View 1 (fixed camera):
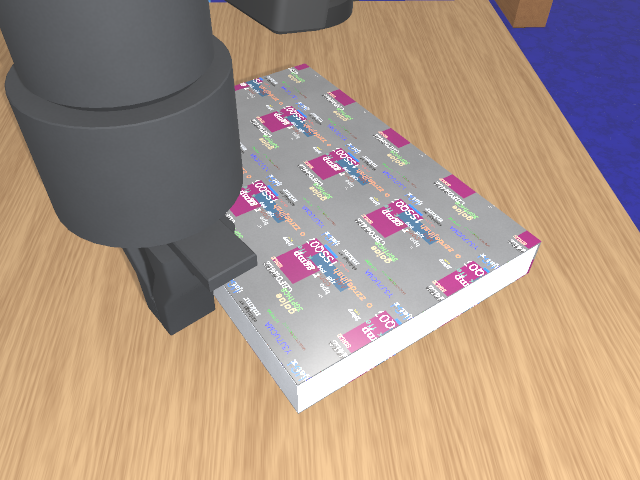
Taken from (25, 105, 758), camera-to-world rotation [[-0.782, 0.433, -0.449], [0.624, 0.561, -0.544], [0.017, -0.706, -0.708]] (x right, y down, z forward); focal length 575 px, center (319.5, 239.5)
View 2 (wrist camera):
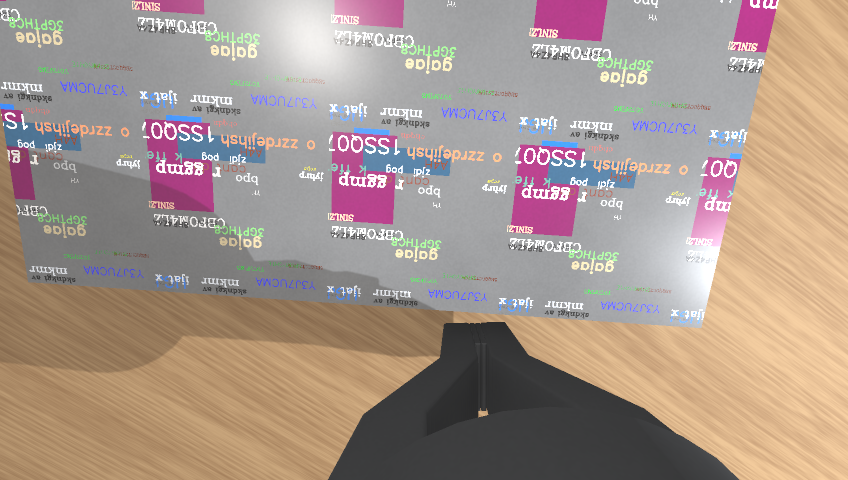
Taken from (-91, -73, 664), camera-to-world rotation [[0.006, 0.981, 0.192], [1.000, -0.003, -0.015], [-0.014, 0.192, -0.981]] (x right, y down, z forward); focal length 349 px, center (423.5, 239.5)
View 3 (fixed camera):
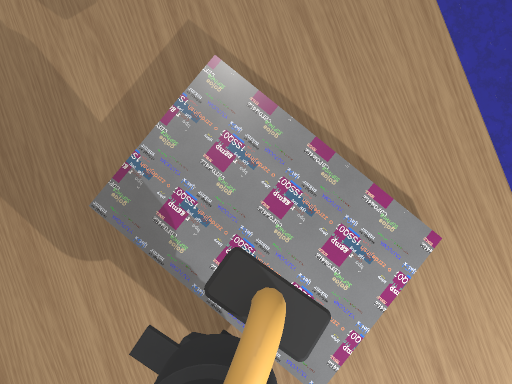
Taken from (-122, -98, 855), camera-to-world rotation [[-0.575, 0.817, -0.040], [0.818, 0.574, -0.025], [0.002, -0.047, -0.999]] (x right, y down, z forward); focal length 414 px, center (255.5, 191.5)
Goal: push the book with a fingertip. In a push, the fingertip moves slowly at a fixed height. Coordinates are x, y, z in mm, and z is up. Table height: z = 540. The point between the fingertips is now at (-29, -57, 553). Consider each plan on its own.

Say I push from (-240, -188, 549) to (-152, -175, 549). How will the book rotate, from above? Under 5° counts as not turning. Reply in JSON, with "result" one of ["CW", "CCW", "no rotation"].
{"result": "CCW"}

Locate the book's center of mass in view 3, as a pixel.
(264, 221)

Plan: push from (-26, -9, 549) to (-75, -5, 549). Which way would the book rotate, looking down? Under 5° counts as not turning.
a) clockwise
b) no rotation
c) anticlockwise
c

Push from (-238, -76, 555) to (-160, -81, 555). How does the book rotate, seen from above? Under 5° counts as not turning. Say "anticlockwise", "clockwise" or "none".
none

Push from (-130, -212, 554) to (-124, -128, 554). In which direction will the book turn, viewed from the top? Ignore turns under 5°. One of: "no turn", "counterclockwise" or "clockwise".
no turn

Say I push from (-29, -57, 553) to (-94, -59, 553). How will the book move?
It slides, and turns counterclockwise by about 15° (seen from above).

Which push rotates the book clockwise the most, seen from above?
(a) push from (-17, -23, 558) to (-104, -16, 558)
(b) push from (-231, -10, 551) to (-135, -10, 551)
(b)
